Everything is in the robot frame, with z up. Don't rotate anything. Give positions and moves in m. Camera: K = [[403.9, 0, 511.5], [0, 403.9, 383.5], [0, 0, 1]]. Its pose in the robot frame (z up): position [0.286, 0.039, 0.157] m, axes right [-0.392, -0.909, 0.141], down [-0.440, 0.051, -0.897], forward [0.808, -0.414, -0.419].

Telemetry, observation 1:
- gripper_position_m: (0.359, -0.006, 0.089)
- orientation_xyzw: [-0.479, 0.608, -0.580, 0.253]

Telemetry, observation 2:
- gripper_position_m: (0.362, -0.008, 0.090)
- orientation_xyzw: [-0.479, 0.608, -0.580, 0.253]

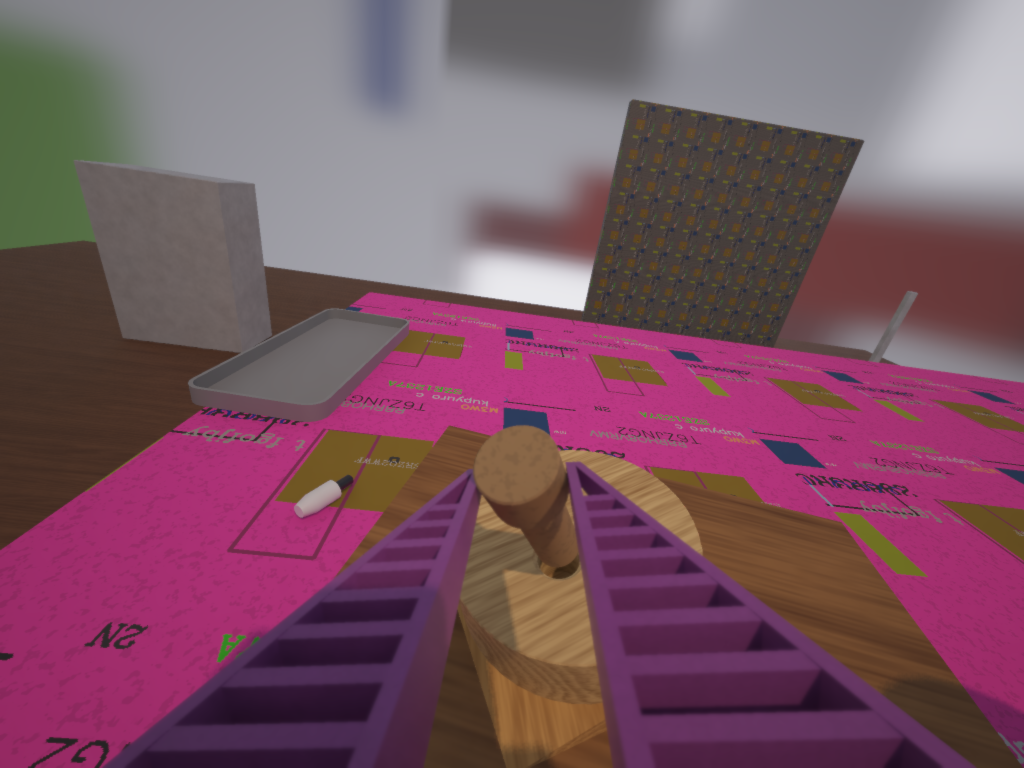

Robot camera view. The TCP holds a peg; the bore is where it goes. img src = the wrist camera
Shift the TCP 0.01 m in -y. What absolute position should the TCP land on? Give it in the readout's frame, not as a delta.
(0.362, -0.018, 0.090)
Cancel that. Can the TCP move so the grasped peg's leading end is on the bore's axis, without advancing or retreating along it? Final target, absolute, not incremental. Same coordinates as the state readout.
(0.367, -0.010, 0.091)
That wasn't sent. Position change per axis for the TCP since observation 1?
(0.003, -0.002, 0.001)
